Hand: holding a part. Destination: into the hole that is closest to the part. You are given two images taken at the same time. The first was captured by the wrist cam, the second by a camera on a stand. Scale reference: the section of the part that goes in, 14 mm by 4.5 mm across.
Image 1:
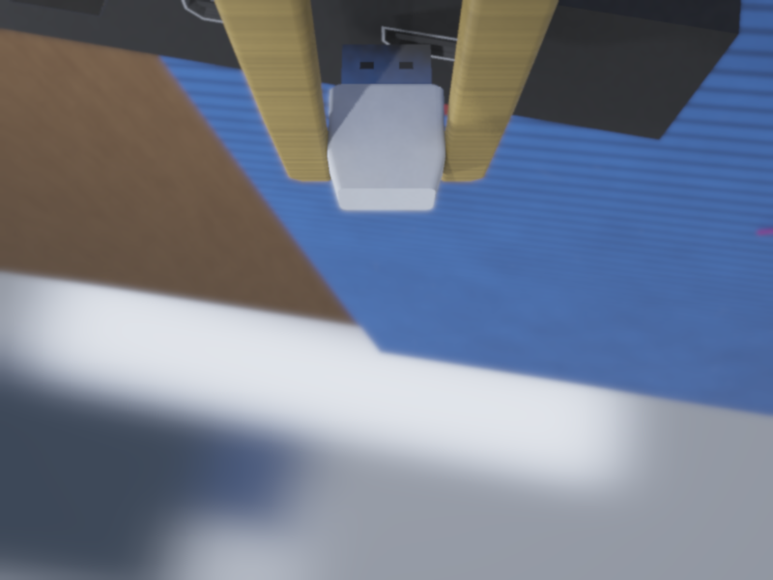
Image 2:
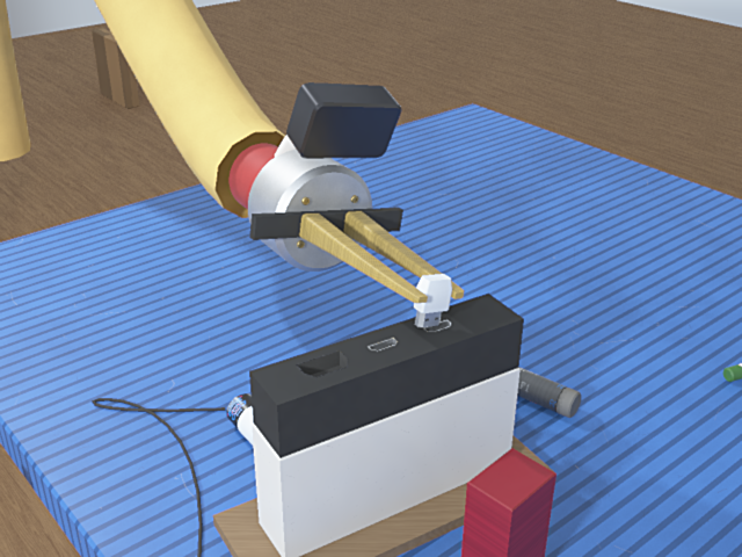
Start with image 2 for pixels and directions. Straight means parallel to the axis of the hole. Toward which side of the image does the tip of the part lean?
Left

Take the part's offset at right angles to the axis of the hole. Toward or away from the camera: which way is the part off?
Toward the camera

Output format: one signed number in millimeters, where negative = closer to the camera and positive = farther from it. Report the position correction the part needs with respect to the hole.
3.5

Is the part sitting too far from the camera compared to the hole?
No

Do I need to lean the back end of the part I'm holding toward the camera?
Yes.

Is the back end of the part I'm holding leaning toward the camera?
No.

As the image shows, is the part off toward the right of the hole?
No

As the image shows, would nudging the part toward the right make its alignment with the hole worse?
No

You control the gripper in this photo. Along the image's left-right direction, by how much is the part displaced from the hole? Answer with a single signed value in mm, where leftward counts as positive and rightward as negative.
+5.4 mm
